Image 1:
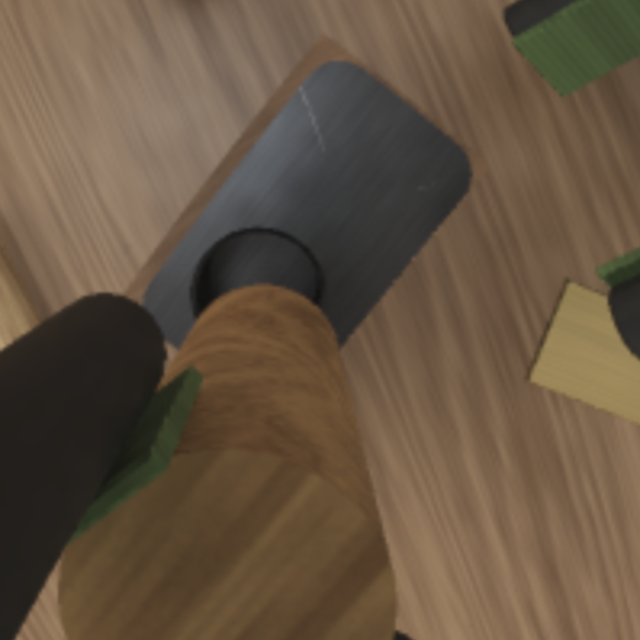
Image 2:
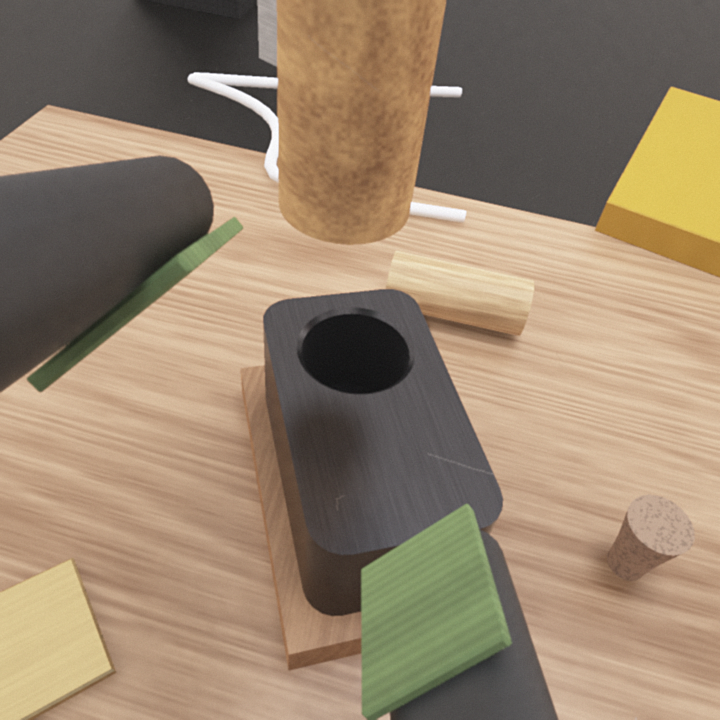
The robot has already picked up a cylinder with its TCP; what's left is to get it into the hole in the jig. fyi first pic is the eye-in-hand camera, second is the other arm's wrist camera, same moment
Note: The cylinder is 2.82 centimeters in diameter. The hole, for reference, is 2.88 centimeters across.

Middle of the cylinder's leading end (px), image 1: [262, 361]
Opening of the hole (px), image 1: [258, 295]
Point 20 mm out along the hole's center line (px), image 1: [254, 309]
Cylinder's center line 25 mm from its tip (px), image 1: [256, 397]
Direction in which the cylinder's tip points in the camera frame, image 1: [0.00, -0.34, 0.94]
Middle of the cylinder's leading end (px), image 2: [344, 203]
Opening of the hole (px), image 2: [356, 348]
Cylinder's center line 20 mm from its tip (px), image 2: [351, 115]
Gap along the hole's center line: 42.9 mm
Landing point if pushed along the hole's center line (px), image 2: [333, 341]
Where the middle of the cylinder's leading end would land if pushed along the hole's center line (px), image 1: [268, 320]
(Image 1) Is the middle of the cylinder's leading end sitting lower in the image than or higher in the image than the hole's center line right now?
Lower
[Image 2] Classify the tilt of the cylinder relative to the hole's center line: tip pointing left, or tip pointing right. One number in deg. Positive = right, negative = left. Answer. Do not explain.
0
